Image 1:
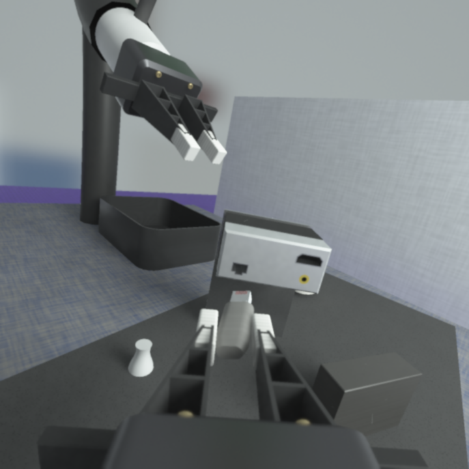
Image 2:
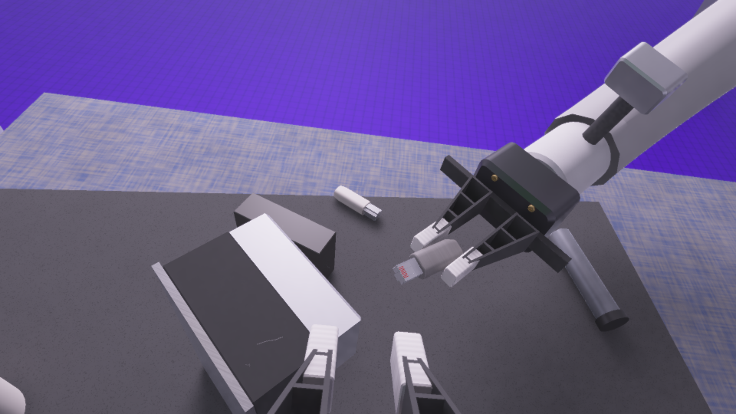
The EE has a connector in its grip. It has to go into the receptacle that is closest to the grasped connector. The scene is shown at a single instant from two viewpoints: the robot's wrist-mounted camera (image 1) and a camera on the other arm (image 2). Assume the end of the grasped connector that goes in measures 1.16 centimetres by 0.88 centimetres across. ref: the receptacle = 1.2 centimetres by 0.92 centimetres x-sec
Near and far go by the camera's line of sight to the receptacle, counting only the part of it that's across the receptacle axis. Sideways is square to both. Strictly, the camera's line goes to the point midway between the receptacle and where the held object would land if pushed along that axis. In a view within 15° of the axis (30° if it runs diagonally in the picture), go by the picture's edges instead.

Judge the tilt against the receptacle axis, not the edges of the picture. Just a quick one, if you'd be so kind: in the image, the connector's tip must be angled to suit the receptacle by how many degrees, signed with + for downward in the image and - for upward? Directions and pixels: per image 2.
+10°
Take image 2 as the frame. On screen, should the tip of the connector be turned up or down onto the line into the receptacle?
down
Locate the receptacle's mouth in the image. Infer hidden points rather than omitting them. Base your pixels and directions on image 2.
(339, 319)
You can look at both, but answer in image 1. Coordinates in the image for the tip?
(242, 295)
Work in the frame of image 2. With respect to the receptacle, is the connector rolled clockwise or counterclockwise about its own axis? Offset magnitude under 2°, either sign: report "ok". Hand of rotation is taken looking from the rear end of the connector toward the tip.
counterclockwise
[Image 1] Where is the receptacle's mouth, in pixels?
(239, 268)
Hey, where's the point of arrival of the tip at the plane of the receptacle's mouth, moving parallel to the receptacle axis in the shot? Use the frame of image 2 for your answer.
(339, 318)
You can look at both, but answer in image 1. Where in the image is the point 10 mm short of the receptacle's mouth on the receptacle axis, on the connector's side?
(240, 273)
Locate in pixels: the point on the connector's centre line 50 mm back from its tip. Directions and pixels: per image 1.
(229, 351)
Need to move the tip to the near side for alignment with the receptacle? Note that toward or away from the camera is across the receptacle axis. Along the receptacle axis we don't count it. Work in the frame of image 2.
no
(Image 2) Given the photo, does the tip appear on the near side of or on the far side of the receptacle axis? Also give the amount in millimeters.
near side, 1.6 mm
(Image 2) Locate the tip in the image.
(398, 275)
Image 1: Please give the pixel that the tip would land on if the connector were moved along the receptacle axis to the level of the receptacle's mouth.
(240, 266)
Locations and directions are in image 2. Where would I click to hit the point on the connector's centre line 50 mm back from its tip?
(455, 248)
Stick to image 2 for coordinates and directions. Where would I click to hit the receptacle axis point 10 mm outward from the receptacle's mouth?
(352, 310)
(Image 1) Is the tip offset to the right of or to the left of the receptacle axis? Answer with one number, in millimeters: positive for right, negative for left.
+0.4
